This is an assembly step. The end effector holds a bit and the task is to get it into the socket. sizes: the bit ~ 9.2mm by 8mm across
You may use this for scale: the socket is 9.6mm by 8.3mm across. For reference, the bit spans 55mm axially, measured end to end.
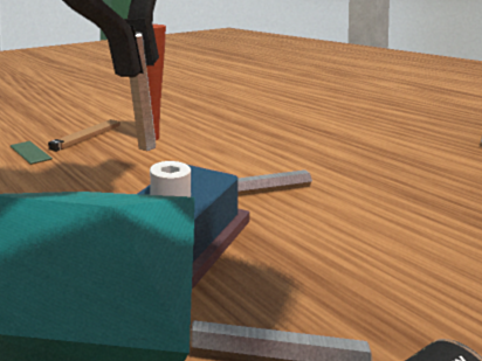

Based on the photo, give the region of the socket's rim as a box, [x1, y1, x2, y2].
[160, 164, 179, 172]
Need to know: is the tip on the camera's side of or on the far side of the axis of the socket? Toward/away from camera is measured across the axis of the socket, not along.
Far side
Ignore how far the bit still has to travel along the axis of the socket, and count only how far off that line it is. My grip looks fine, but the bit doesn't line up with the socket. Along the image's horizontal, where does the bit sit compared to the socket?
To the left of it.
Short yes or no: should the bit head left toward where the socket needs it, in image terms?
No
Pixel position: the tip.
(147, 147)
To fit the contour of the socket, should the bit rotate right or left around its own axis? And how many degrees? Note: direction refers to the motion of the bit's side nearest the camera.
Can't tell exactly from this view: probably between 16.0° left and 12.0° right. I'd look again from closer, or from another side.
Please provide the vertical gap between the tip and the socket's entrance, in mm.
5.5
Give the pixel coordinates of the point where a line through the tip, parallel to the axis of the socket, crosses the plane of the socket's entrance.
(147, 158)
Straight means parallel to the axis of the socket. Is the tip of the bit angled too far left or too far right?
Too far right
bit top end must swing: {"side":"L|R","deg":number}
{"side":"R","deg":5.7}
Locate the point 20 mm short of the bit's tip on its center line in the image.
(142, 107)
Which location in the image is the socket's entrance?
(170, 168)
